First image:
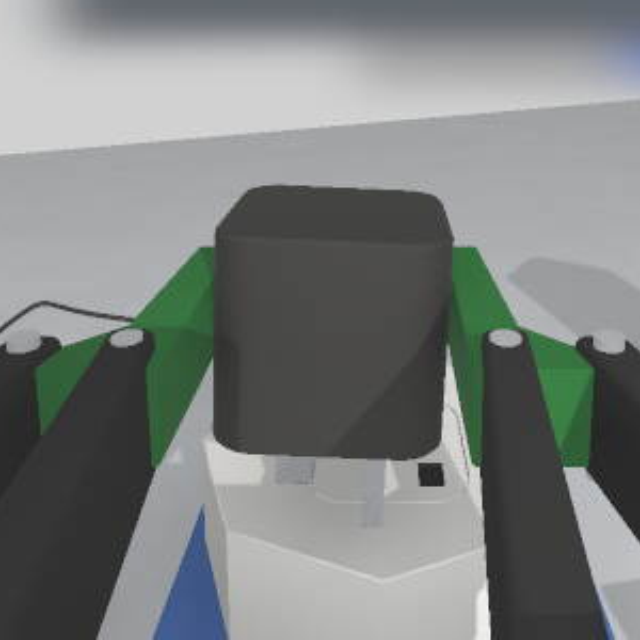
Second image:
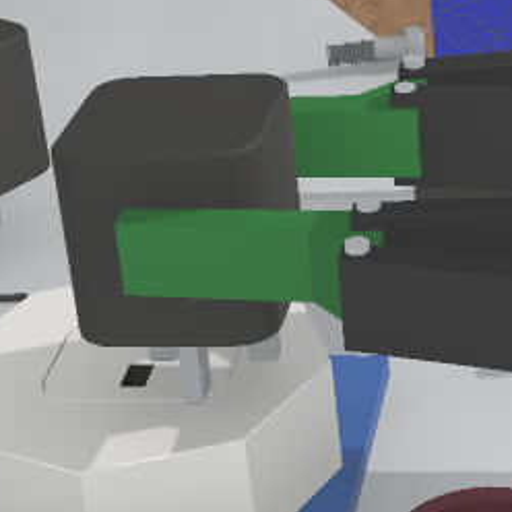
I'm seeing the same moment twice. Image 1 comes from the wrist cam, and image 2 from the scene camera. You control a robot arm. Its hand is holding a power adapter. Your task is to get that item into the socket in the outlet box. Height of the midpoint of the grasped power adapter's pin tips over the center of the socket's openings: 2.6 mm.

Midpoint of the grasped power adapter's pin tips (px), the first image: (329, 480)
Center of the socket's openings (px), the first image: (388, 445)
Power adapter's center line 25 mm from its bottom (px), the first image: (333, 372)
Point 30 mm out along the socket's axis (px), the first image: (388, 326)
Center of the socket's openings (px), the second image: (145, 358)
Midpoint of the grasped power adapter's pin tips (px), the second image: (206, 378)
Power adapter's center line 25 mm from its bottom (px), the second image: (192, 271)
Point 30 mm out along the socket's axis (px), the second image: (125, 236)
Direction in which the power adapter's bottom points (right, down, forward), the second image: [0.09, 0.88, 0.46]
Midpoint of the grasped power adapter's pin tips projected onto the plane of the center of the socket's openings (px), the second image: (207, 388)
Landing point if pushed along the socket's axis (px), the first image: (329, 491)
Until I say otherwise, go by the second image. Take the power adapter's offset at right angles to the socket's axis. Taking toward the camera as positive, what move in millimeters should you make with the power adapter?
-17.2 mm
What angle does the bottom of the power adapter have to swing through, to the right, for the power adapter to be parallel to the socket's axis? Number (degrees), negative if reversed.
+1
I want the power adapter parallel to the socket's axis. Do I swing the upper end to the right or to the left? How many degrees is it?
Left, 1°
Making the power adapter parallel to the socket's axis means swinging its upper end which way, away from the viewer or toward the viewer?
Toward
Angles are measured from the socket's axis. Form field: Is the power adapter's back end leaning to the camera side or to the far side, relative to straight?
The back end leans 3° to the far side.
